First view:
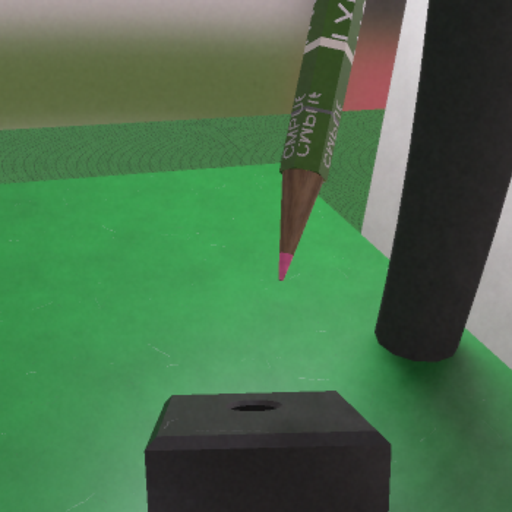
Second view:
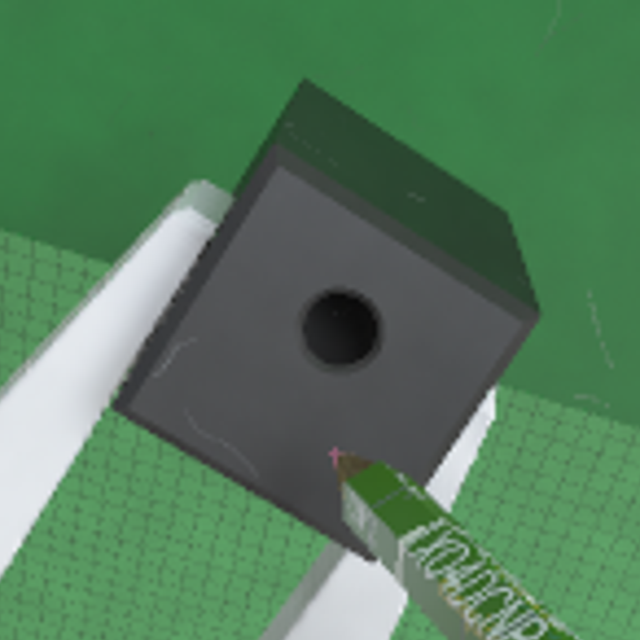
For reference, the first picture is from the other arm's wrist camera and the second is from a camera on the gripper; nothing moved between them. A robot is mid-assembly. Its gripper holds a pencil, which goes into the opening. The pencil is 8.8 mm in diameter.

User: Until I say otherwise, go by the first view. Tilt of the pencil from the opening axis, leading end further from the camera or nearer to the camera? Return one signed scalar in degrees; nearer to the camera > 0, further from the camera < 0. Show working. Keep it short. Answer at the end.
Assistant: If it were straight, the pencil would be seen about 90° from end-on
It's seen about 100° from end-on
Its back end leans 100 - 90 = 10° further from the camera, so its leading end points nearer to the camera
Answer: 10
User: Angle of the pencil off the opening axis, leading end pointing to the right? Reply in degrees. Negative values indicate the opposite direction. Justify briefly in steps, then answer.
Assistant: Leading end at [280, 280]
30 mm back along its center line: [316, 111]
If it were straight, that would be at [280, 97]
The difference has a component of 37.8 px to the right
At about 5.82 px/mm, that's 37.8 / 5.82 = 6.5 mm
Its back end leans asin(6.5 / 30) = 13° that way, so its leading end points to the left
Answer: -13
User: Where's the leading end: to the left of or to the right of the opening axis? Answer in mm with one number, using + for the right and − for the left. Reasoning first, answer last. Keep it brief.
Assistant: Leading end at [280, 280], opening at [253, 405]
Gap along the axis ≈ 24.6 mm
Pushed straight in, it lands at [281, 412]
Its miss has a component of 27.3 px to the right
Scale that way ≈ 5.08 px/mm
Offset = 27.3 / 5.08 = 5.4 mm
Answer: 5.4
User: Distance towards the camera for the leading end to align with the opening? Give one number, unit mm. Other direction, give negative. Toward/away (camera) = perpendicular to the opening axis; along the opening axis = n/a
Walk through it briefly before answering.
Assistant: The first view: leading end at [280, 280], opening at [253, 405]
The second view: leading end at [335, 453], opening at [339, 331]
Let g be the gap along the axis, d the offset away from the first view's camera, and s the offset to the right in the first view
s ≈ 5.4 mm
In the first view it looks 22.6 mm out along the axis: 0.98 g + 0.2 d = 22.6
In the second view it looks 14.3 mm out along the axis: 0.23 g - 0.85 d + 0.48 s = 14.3
Solving: g = 24.5 mm, d = -7.1 mm
Answer: -7.1
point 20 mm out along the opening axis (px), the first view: [252, 304]
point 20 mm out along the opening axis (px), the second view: [335, 370]
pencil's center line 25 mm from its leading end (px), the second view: [394, 516]
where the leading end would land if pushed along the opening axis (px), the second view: [340, 398]
